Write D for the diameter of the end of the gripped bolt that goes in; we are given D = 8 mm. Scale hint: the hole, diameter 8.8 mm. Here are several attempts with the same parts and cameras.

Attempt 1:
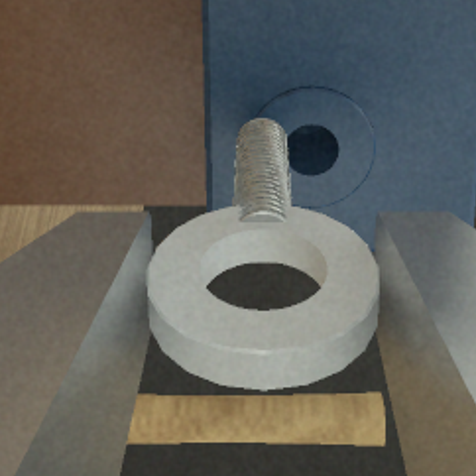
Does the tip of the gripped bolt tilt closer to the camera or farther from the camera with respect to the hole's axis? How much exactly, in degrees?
6 degrees closer

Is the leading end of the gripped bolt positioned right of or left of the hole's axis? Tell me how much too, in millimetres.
7.7 mm left

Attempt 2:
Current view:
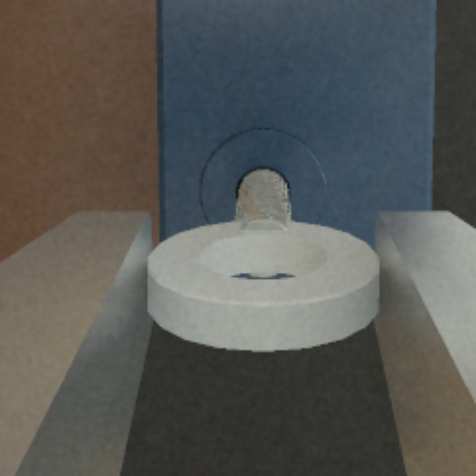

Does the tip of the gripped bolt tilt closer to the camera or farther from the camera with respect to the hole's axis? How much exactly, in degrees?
0 degrees

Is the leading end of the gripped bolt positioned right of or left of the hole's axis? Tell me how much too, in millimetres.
0.0 mm
